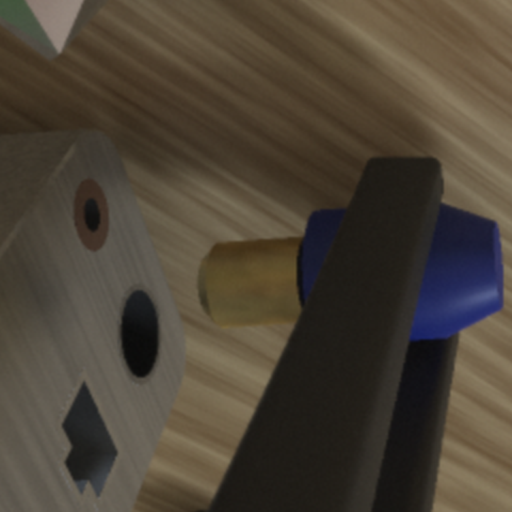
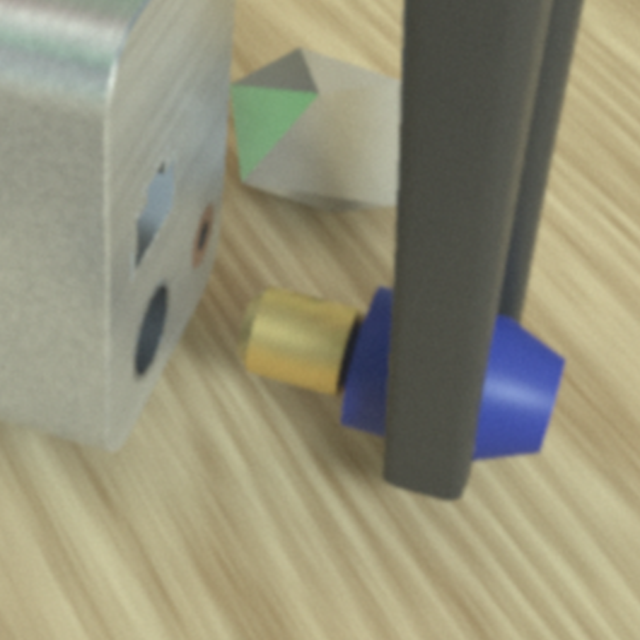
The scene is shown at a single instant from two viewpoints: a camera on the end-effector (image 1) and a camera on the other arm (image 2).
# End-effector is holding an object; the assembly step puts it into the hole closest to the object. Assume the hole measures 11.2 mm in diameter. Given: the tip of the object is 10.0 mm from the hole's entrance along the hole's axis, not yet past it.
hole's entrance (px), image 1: [140, 333]
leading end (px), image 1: [209, 285]
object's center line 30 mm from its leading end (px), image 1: [449, 268]
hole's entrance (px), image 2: [151, 330]
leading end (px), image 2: [247, 325]
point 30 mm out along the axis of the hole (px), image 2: [400, 397]
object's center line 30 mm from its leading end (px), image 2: [498, 391]
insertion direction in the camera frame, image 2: [-0.93, -0.26, 0.26]
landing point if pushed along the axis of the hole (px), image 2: [168, 304]
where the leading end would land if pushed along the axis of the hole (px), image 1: [128, 291]
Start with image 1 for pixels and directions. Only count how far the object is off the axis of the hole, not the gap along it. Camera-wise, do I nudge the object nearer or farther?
farther
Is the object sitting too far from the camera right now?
No
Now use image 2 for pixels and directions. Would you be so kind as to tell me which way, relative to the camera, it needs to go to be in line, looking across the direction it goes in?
Toward the camera
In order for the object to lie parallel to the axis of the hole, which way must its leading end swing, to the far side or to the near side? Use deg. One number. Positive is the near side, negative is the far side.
0.0
